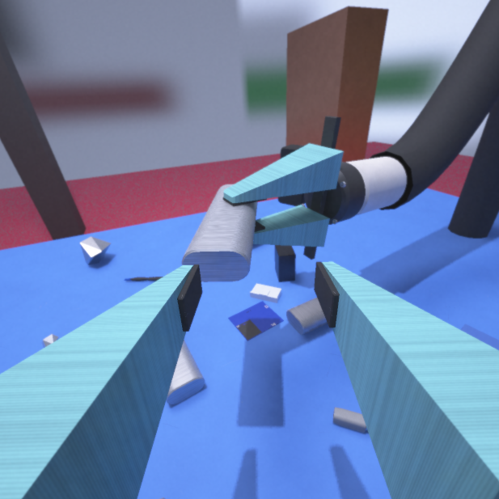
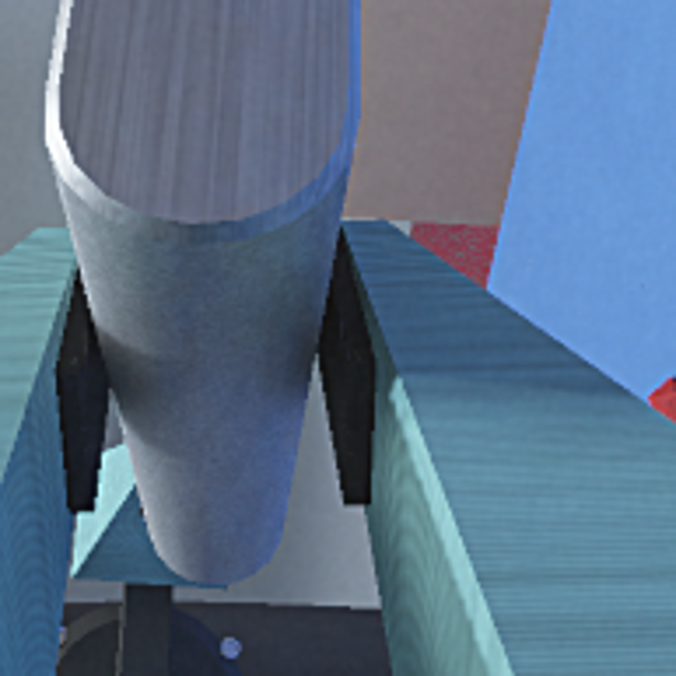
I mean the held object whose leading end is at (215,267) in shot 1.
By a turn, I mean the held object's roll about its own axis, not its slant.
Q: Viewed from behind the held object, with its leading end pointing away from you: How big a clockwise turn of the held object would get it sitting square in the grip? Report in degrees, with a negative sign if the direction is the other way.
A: -5
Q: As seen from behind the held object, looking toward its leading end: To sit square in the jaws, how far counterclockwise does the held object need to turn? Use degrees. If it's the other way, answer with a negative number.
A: 5
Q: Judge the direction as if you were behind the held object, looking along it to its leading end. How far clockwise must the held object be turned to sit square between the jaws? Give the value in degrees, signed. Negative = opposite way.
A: -5
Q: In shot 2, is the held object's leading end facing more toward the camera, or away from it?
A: Away
